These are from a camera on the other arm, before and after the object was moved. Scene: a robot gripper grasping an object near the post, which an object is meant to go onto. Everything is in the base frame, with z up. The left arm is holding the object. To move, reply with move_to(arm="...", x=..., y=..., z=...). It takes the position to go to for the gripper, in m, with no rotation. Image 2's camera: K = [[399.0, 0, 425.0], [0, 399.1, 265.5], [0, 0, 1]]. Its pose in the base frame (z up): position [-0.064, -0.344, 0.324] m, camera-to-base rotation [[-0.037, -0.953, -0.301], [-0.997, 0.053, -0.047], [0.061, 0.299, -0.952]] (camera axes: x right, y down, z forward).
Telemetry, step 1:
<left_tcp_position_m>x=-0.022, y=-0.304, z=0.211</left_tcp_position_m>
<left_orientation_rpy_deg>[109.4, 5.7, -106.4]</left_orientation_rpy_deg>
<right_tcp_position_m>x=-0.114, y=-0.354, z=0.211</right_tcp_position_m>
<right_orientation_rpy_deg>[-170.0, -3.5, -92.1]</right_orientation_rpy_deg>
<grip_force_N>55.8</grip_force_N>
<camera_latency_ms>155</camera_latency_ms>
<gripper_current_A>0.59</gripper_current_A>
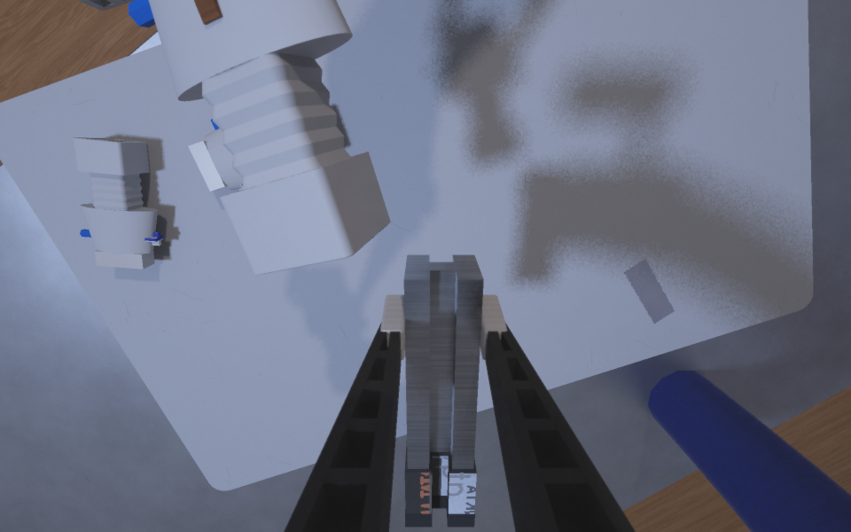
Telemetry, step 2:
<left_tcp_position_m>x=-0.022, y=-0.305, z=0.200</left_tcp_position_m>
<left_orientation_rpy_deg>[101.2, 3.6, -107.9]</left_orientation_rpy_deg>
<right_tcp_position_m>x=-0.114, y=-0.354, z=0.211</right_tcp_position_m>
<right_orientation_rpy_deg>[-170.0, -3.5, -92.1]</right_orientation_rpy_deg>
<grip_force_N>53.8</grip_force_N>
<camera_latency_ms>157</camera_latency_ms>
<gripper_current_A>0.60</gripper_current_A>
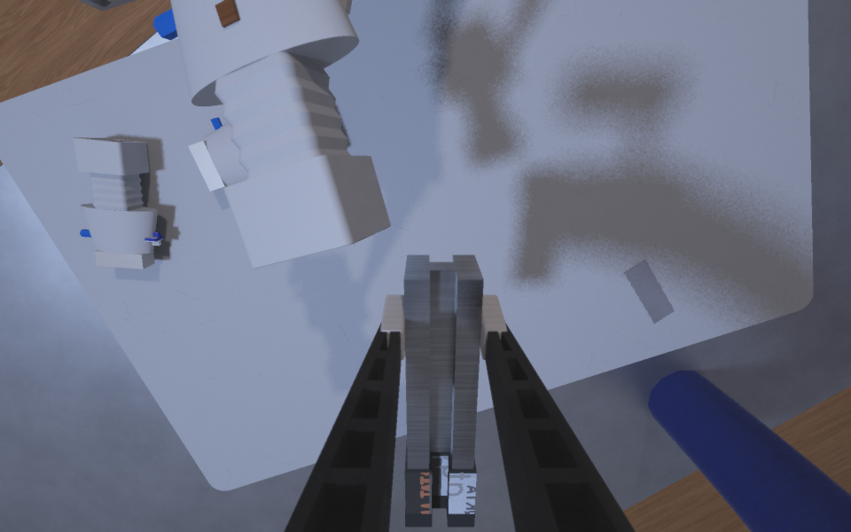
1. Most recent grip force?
53.8 N
